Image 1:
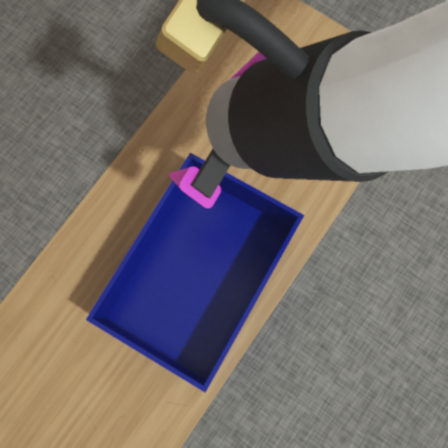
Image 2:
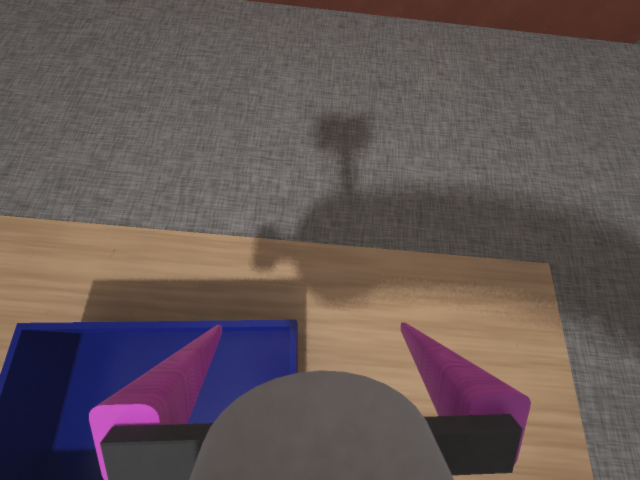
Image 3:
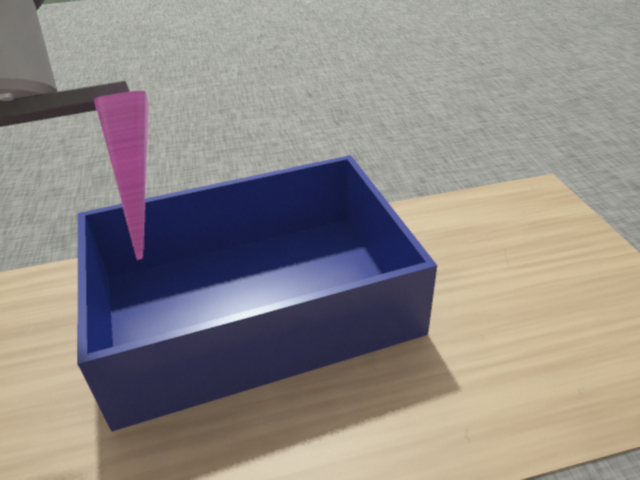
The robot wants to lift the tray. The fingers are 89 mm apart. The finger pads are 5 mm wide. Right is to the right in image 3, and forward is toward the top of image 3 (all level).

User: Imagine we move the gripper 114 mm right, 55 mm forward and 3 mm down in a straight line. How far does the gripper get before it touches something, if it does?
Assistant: All the way
